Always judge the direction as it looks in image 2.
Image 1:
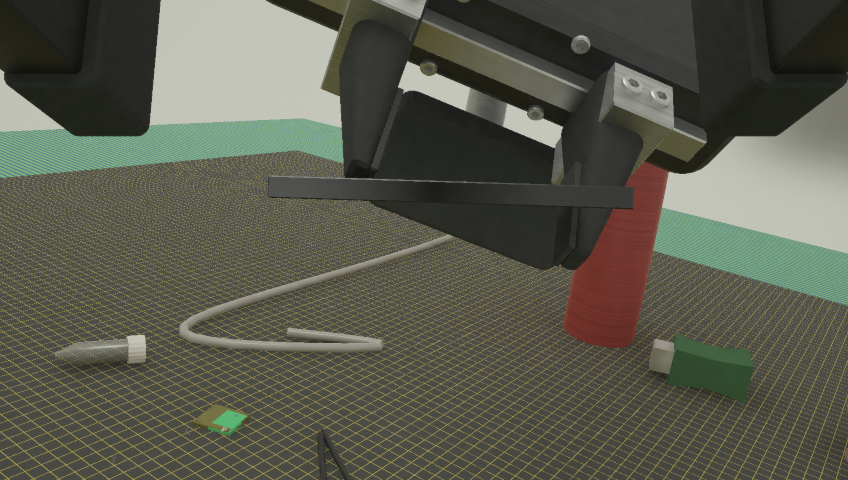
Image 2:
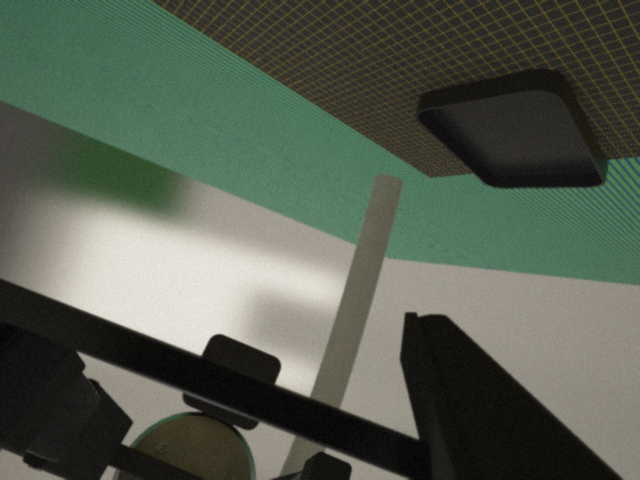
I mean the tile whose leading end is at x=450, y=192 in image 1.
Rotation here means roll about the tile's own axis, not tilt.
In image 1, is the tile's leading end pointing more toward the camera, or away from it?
toward
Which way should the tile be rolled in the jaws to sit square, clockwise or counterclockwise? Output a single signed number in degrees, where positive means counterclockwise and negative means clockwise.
20
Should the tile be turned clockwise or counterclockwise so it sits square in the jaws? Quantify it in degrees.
counterclockwise, 20°
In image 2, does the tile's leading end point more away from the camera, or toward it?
away
